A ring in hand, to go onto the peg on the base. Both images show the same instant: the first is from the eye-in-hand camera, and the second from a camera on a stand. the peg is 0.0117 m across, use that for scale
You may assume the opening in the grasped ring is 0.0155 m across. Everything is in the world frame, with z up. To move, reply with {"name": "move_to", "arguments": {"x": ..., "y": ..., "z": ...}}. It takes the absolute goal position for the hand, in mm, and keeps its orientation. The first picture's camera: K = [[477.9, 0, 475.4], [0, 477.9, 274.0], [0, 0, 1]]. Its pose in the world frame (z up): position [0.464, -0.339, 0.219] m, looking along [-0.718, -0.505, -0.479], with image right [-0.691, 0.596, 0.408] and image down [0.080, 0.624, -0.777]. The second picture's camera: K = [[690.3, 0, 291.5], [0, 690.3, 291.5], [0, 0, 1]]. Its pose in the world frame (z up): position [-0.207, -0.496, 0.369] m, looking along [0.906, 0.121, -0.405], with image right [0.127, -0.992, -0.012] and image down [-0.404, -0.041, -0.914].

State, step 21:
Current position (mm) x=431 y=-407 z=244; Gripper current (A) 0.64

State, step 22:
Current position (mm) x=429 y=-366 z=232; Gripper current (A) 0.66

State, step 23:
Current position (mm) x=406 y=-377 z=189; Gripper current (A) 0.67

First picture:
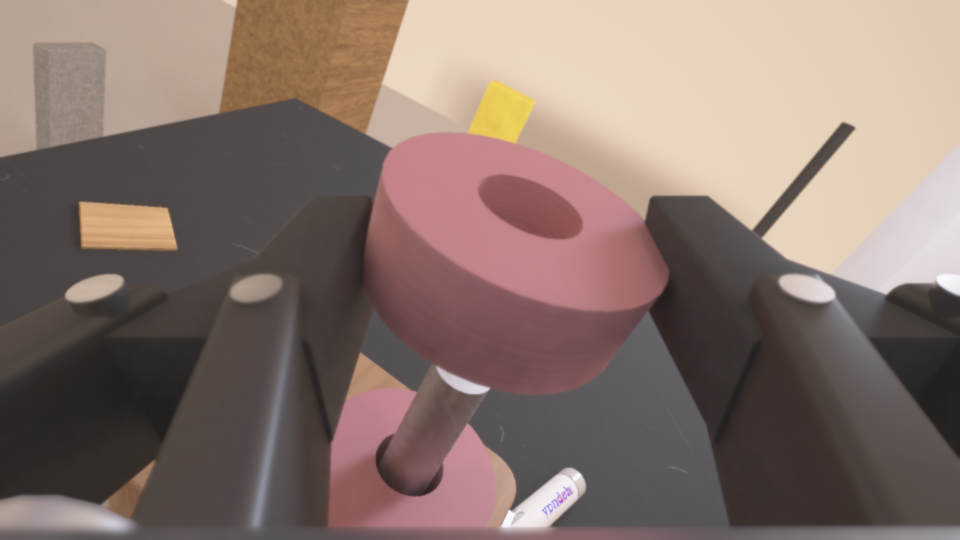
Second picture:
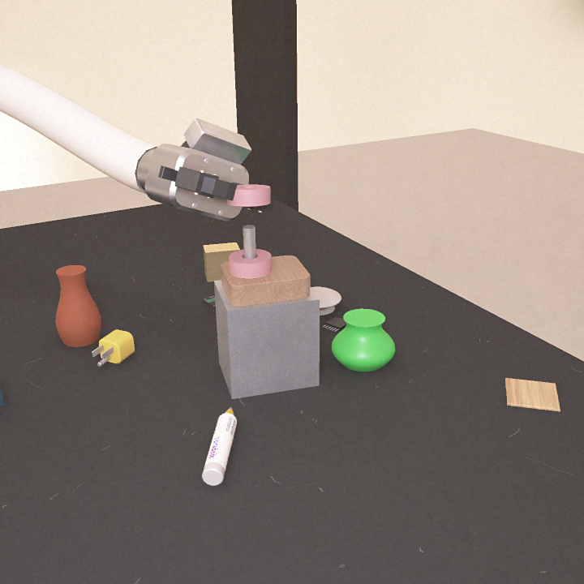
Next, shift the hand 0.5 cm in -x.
{"name": "move_to", "arguments": {"x": 401, "y": -377, "z": 189}}

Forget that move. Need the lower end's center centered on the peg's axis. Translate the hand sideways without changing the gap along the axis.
{"name": "move_to", "arguments": {"x": 400, "y": -377, "z": 189}}
